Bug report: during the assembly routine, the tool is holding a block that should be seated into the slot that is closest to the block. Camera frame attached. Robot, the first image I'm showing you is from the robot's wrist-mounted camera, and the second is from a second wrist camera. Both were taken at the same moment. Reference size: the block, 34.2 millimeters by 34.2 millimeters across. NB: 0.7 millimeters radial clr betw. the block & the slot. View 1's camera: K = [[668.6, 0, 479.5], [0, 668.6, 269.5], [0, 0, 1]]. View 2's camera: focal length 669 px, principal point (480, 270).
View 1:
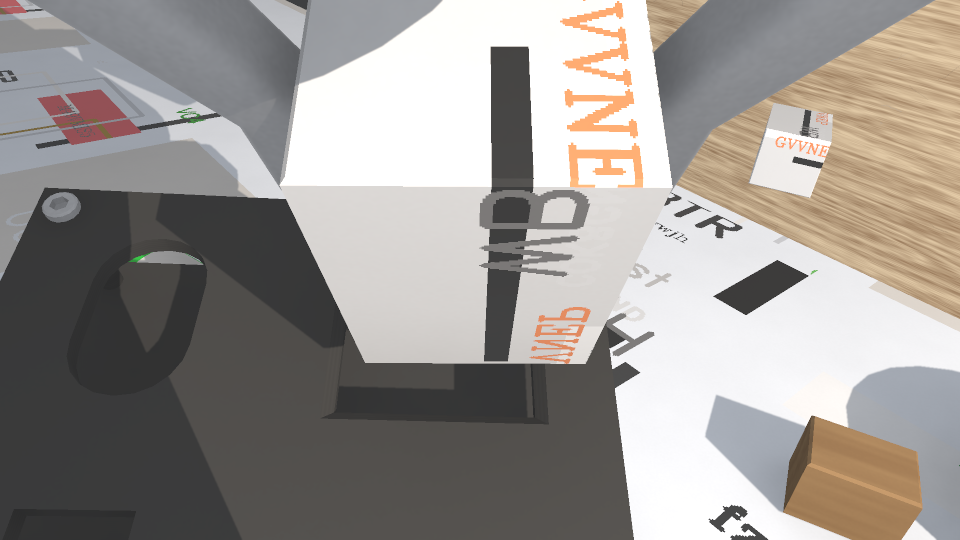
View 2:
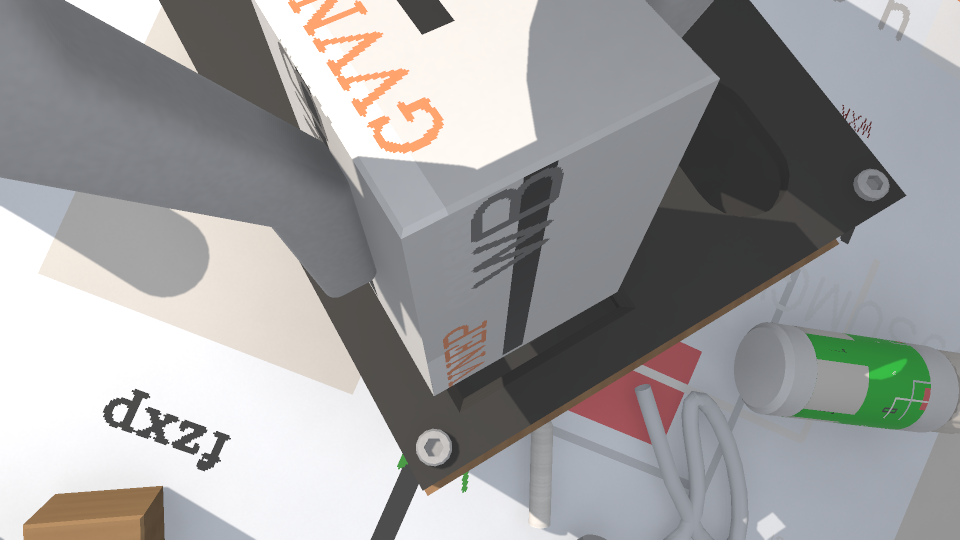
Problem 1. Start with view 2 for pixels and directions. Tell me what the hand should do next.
Tilt the block's rear end 10 deg toward the viewer, pivoting on its tip. Move the block 4 mm to the right and 4 mm away from the viewer. Then push it straight in.

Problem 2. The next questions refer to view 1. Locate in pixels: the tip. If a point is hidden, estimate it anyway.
(475, 265)

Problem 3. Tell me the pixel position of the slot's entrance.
(439, 321)

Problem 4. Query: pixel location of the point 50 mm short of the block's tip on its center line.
(477, 47)

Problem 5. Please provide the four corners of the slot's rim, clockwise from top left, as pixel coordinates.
(353, 242), (527, 250), (536, 413), (332, 407)

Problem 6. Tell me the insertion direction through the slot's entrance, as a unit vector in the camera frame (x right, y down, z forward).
[-0.08, 0.56, 0.82]

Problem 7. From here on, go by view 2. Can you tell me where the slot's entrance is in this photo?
(496, 272)

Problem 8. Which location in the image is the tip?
(474, 259)

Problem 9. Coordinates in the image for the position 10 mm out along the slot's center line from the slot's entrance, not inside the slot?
(499, 257)

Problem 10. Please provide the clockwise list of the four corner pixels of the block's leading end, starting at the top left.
(341, 228), (506, 148), (612, 292), (435, 392)

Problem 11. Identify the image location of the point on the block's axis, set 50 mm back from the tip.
(474, 38)

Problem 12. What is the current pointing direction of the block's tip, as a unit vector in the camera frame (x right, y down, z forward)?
[-0.01, 0.43, 0.90]

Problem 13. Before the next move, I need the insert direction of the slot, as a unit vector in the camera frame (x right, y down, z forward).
[-0.02, 0.27, 0.96]

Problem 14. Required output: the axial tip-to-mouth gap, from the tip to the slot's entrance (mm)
19 mm

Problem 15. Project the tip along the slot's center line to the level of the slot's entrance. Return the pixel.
(472, 287)

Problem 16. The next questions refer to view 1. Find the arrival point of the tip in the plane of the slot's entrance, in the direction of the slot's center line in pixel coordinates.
(468, 321)
